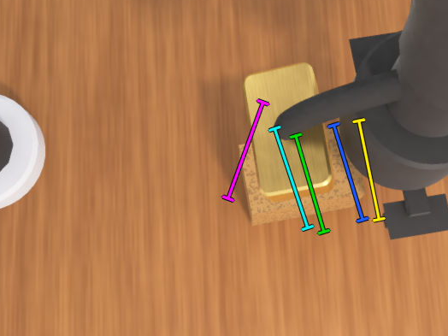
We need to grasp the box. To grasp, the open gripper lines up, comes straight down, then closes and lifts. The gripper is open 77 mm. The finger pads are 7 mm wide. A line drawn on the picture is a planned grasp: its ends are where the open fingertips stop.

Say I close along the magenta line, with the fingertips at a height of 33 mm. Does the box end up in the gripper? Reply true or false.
false
